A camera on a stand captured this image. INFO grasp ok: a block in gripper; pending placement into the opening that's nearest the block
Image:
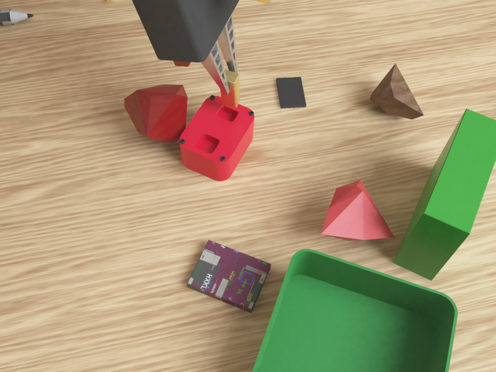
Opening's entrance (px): [227, 113]
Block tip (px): [230, 101]
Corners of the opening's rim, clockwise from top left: [222, 105], [238, 111], [232, 122], [215, 115]
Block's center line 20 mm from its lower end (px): [229, 89]
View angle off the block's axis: 35.5°
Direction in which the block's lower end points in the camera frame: [0.02, 0.45, 0.89]
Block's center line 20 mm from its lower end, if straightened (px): [231, 87]
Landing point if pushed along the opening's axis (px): [230, 110]

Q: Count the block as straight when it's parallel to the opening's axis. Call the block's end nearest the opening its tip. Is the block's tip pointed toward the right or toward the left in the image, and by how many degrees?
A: Toward the right, 2.9°

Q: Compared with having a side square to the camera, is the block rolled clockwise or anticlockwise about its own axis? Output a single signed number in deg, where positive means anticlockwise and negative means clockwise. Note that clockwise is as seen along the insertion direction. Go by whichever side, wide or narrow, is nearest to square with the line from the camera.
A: -24.2

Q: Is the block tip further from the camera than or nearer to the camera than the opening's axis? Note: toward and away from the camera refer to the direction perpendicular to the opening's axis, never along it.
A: Further

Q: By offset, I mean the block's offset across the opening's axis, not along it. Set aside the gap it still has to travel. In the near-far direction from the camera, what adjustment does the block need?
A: Move it nearer the camera.

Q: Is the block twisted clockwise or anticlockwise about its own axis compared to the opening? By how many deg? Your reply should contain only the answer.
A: 6.3° anticlockwise

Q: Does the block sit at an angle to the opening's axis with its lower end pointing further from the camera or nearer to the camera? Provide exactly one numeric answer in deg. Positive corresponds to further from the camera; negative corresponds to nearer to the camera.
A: 4.4

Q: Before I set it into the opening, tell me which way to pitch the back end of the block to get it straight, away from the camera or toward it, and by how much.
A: Away from the camera by 4.4°
